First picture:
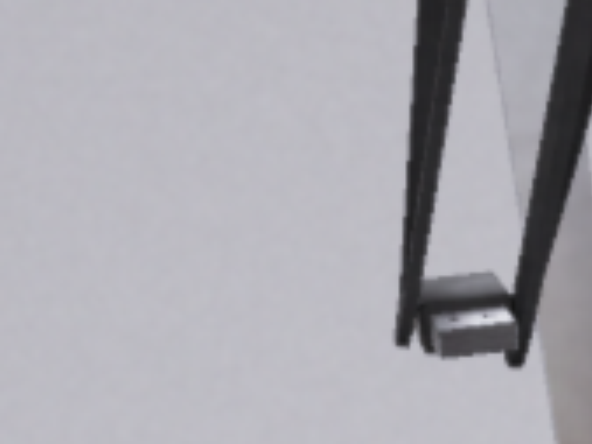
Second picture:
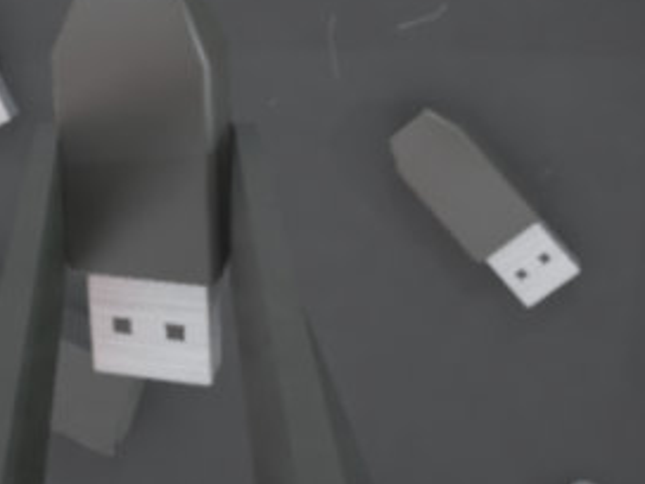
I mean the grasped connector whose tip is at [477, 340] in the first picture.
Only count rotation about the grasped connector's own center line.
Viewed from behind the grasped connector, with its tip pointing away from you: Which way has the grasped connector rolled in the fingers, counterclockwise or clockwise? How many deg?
clockwise, 17°

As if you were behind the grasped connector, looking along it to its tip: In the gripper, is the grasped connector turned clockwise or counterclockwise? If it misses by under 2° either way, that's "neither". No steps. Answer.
clockwise

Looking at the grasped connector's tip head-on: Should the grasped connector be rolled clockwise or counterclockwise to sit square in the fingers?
clockwise
